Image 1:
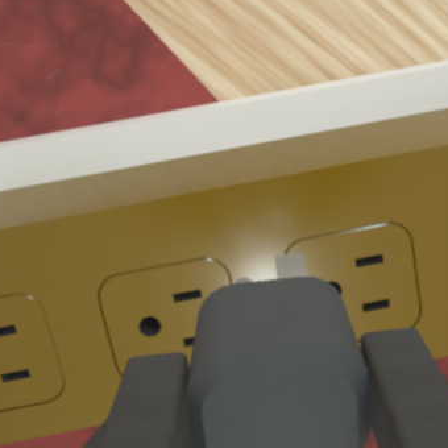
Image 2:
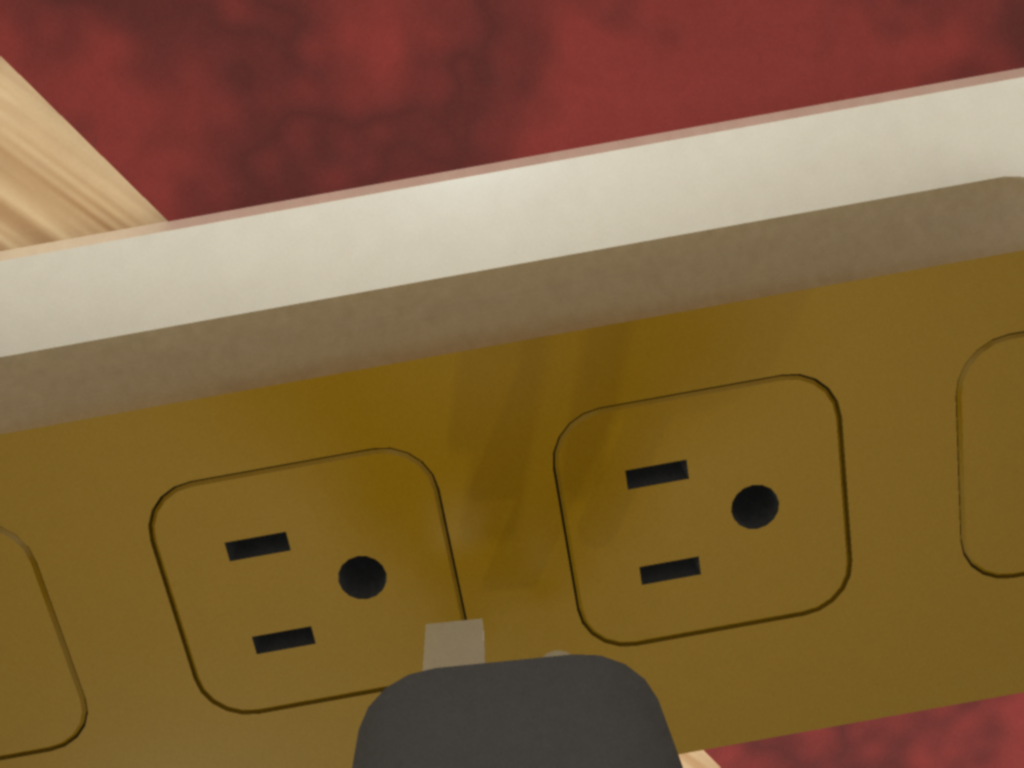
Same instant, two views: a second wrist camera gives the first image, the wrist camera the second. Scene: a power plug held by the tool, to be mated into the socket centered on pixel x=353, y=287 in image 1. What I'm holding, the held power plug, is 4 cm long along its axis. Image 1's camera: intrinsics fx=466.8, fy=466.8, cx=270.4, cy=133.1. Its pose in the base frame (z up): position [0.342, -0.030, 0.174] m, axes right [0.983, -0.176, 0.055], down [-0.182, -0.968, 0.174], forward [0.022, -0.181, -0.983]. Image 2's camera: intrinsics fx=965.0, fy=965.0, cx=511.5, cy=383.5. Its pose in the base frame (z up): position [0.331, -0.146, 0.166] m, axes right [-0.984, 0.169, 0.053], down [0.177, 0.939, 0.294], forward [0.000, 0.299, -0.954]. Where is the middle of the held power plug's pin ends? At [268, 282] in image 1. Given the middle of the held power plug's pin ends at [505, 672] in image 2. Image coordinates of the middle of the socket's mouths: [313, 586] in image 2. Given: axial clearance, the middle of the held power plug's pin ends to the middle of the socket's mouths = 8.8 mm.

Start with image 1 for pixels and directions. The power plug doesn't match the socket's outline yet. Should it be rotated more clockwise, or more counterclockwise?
It should be rotated more counterclockwise.
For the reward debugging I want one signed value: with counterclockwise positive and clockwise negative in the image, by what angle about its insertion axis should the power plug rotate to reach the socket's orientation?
5°
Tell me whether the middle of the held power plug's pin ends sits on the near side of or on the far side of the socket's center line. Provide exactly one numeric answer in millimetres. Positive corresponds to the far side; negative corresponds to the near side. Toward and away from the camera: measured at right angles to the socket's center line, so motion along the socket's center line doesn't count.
-12
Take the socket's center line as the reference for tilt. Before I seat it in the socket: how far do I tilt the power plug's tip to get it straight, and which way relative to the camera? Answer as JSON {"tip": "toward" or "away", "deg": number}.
{"tip": "away", "deg": 3}
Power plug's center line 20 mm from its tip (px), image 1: [273, 339]
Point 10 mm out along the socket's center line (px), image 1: [362, 308]
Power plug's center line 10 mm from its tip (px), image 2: [509, 723]
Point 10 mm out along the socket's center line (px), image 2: [300, 632]
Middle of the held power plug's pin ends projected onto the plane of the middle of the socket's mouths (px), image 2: [502, 630]
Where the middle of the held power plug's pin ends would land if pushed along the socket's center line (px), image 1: [266, 265]
